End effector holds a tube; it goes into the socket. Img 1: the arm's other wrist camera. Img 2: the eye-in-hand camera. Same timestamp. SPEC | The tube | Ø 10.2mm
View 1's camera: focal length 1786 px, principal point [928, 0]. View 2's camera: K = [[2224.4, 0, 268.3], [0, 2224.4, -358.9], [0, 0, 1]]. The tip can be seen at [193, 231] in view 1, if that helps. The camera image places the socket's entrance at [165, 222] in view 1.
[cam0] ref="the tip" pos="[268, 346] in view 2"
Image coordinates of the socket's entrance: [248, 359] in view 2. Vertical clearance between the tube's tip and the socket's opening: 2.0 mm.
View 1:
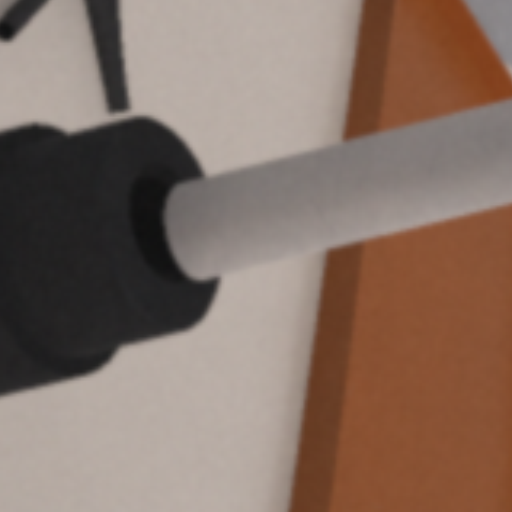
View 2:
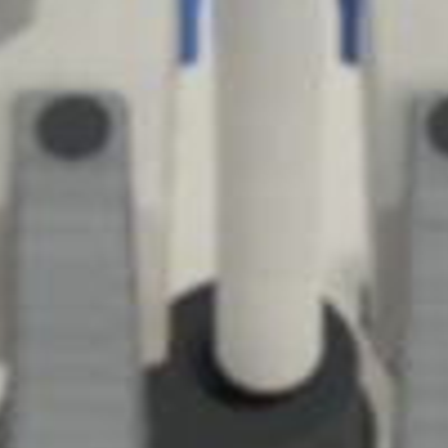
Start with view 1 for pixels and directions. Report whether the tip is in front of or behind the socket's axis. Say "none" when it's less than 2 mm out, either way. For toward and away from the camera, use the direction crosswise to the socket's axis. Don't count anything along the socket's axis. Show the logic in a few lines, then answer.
View 1: tip at [193, 231], socket at [165, 222]
View 2: tip at [268, 346], socket at [248, 359]
Let g be the gap along the axis, d the offset away from view 1's camera, and s the offset downward in view 1
s ≈ 1.6 mm
In view 1 it looks 2.3 mm out along the axis: 0.87 g + 0.49 d = 2.3
In view 2 it looks 2.0 mm across the axis (right is positive): 0.63 d + 0.78 s = 2.0
Solving: g = 2.0 mm, d = 1.2 mm
Answer: none

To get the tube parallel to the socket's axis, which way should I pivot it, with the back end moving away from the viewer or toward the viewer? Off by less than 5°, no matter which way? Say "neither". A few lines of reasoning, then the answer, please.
Tip at [193, 231]
30 mm back along its center line: [466, 162]
If it were straight, that would be at [466, 162]
The difference has a component of 0.0 px away from the viewer
At about 3.56 px/mm, that's 0.0 / 3.56 = 0.0 mm
Its back end leans asin(0.0 / 30) = 0° that way
Answer: neither

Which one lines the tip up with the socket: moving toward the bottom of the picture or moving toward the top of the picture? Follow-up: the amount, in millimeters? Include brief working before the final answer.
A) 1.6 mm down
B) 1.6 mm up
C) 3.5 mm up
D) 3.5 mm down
Tip at [193, 231], socket at [165, 222]
Gap along the axis ≈ 2.0 mm
Pushed straight in, it lands at [174, 235]
Its miss has a component of 15.7 px toward the bottom of the picture
Scale that way ≈ 9.77 px/mm
Offset = 15.7 / 9.77 = 1.6 mm
Answer: B
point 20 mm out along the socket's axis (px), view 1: [347, 176]
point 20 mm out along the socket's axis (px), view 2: [247, 221]
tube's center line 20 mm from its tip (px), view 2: [268, 207]
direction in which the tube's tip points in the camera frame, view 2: [0.00, 0.83, 0.55]
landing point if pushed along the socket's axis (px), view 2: [268, 360]
